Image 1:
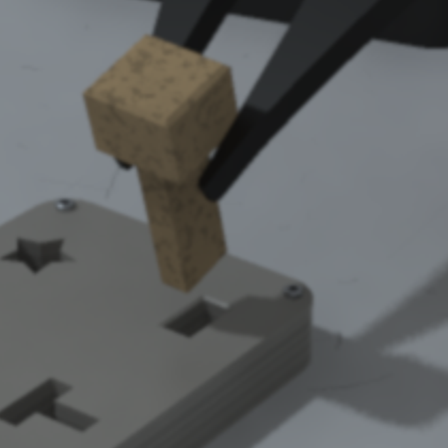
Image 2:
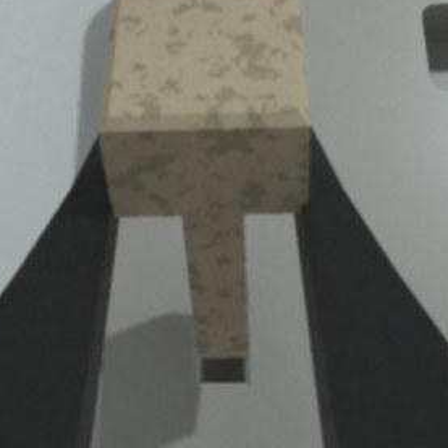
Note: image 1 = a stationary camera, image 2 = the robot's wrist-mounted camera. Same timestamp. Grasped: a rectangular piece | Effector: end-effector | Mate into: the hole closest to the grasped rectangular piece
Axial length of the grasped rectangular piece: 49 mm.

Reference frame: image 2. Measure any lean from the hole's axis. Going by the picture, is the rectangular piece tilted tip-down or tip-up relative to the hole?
tip-down

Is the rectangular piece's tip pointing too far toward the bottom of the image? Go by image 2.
Yes

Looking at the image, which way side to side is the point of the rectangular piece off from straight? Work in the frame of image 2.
Right

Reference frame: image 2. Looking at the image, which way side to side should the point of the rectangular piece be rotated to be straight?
Left
